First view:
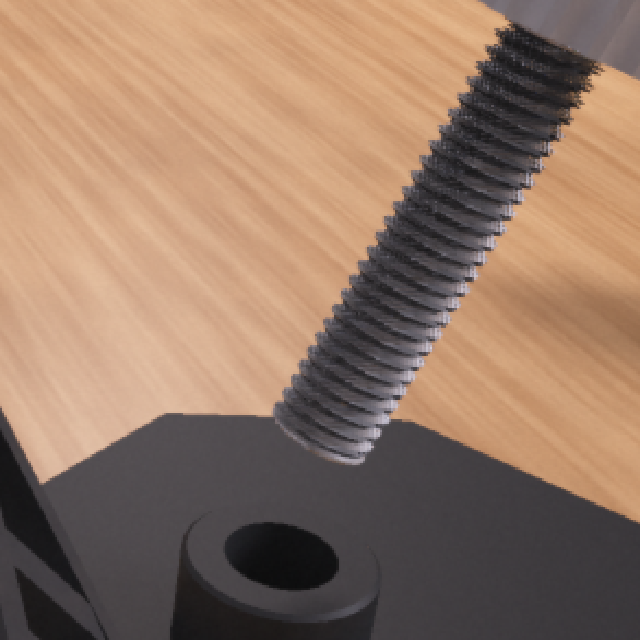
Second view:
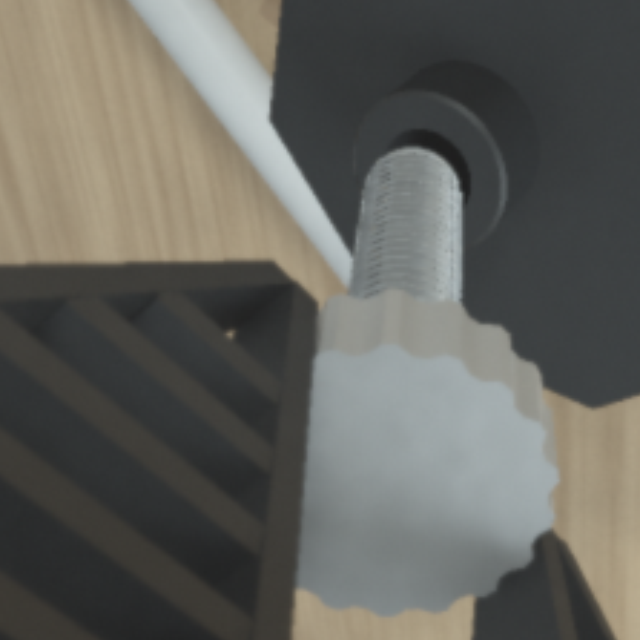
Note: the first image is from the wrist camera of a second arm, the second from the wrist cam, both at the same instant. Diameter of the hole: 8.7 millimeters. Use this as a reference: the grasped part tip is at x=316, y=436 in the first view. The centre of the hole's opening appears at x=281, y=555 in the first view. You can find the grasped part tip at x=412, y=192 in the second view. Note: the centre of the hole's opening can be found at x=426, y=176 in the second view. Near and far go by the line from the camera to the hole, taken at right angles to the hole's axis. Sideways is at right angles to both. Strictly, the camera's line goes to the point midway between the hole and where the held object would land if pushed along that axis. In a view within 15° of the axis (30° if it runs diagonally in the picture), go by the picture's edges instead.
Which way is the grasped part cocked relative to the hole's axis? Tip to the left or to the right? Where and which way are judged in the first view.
Left
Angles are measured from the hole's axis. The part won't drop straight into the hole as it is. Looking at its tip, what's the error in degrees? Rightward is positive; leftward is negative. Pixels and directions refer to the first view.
-19.8°
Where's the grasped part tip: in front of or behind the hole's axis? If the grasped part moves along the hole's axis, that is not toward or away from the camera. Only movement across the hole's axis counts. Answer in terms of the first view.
Behind
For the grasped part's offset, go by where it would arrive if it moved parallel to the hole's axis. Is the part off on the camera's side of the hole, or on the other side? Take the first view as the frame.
the other side
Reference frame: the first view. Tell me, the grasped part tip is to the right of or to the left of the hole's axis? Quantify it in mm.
Right, 1.2 mm
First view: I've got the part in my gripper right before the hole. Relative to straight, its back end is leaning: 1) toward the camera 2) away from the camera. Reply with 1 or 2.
2
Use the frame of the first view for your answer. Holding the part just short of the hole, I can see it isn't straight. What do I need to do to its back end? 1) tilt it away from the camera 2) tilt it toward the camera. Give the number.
2
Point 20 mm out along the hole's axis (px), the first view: x=316, y=329
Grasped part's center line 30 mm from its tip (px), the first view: x=525, y=88
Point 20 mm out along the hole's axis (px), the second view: x=320, y=272
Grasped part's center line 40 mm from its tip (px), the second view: x=388, y=488
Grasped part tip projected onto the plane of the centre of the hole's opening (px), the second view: x=455, y=153
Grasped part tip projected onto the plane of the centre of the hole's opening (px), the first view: x=301, y=532
